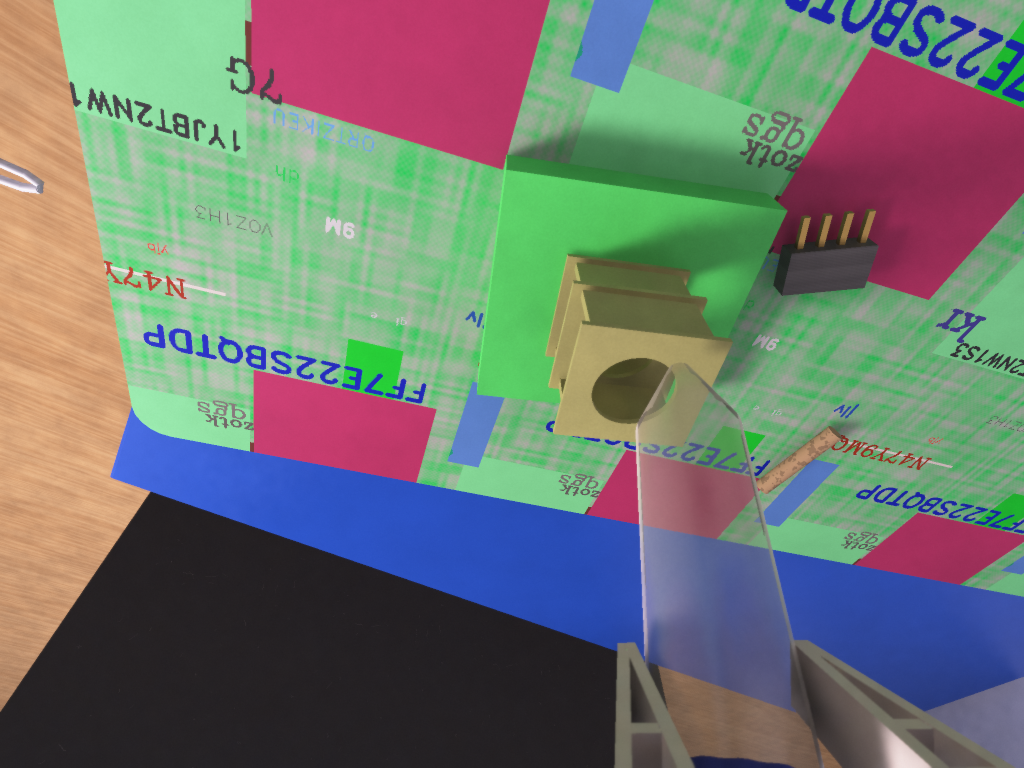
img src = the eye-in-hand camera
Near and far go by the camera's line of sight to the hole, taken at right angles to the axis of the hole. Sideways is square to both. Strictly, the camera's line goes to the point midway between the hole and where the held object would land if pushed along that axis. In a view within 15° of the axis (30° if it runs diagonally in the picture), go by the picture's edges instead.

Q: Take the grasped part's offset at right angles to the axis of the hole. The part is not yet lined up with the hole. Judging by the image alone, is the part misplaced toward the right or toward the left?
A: Toward the right

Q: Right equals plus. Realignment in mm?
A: -15.1 mm

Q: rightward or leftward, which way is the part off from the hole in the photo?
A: rightward

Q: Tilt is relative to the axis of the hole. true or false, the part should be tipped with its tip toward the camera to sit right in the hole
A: false

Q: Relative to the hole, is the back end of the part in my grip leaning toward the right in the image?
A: No

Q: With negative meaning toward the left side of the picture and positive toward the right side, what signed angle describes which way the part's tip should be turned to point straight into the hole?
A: -10°

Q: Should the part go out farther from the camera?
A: Yes

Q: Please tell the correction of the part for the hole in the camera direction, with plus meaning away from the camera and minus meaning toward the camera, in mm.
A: +9.8 mm

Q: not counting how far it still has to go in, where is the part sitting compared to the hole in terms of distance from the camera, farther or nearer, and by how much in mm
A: nearer, 9.8 mm
